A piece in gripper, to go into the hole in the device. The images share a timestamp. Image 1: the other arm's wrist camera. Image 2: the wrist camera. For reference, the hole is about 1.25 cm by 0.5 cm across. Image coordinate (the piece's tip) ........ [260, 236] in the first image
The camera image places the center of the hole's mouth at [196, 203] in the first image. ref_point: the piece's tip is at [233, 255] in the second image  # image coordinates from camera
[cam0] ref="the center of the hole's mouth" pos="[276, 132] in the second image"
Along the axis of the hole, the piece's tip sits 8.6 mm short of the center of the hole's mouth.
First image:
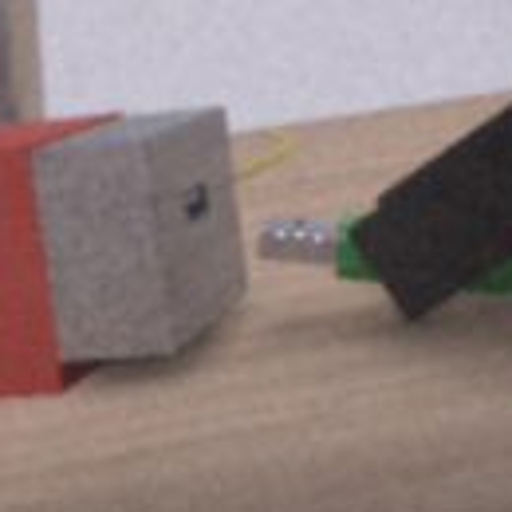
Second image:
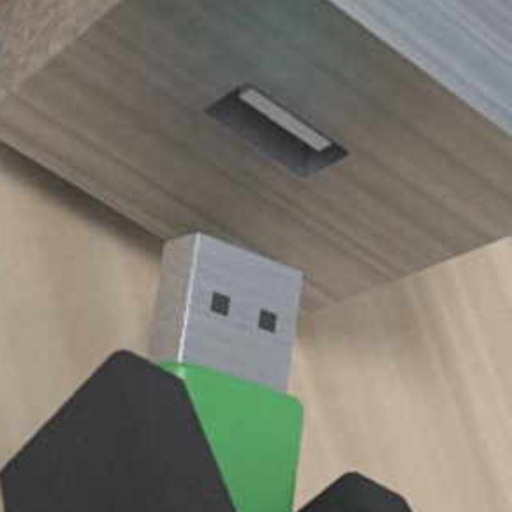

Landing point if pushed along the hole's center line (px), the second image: [242, 180]
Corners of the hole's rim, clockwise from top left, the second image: [201, 110], [247, 81], [352, 153], [303, 179]
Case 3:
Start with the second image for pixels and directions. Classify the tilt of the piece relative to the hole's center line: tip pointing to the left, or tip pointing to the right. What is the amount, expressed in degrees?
Right, 2°
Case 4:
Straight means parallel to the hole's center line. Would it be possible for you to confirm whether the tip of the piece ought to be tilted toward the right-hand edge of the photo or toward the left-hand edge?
It ought to be tilted toward the left-hand edge.
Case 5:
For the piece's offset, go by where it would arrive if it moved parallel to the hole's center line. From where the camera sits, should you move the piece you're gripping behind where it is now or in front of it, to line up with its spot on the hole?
In front
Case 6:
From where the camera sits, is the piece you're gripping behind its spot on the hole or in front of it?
Behind
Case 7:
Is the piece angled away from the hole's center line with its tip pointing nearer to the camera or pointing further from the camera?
Nearer
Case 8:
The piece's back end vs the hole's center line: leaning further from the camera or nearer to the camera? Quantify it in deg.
Further, 16°
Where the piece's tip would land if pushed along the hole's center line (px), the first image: [207, 241]
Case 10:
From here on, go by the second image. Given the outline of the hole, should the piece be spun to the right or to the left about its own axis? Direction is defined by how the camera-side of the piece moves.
Right
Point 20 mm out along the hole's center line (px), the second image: [258, 325]
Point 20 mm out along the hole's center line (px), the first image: [323, 191]
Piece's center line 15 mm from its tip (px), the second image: [210, 418]
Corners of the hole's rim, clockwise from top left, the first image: [183, 193], [205, 181], [209, 212], [187, 226]
